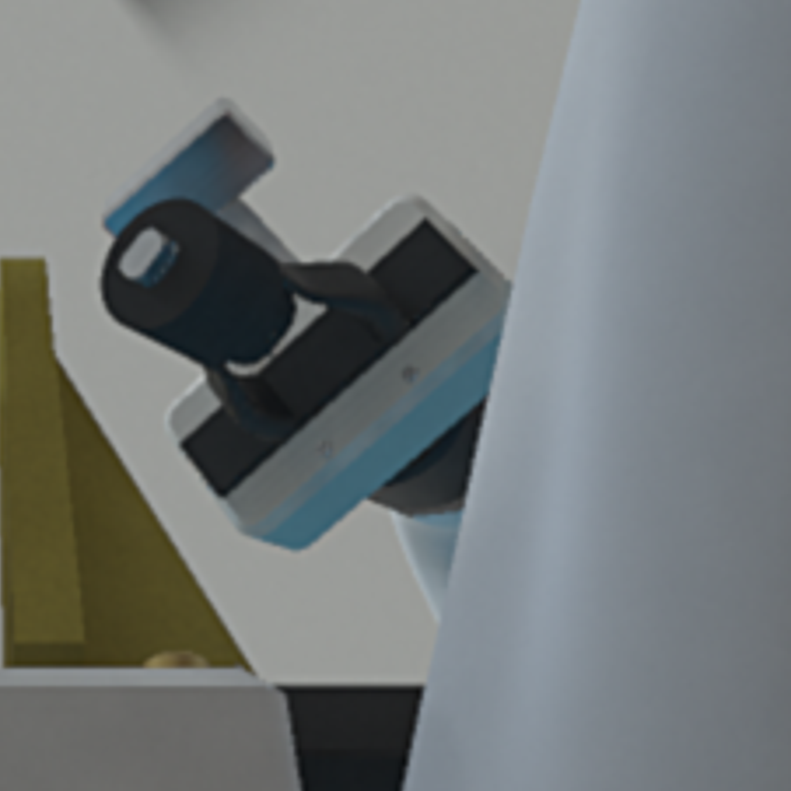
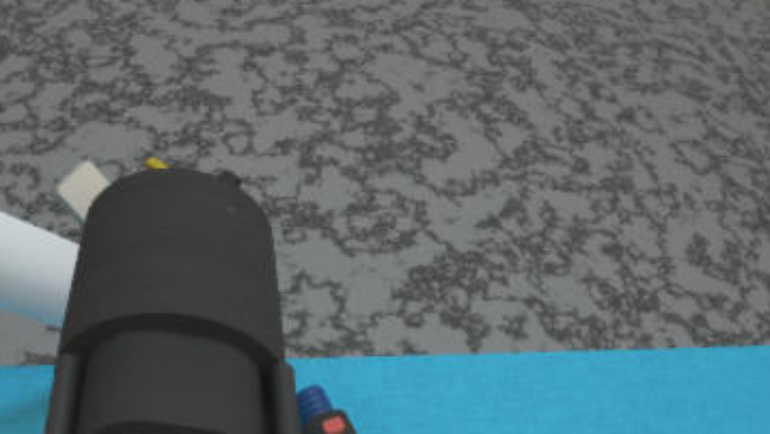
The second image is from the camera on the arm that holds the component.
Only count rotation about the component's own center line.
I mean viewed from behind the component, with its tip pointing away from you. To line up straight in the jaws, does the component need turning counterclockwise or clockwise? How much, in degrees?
Counterclockwise, 10°

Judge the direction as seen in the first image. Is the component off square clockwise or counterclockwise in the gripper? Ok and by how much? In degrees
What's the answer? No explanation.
Counterclockwise, 10°

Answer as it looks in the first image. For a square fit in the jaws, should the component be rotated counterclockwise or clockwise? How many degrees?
Clockwise, 10°

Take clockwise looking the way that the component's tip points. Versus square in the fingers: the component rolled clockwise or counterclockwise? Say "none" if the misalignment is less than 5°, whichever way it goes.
Clockwise
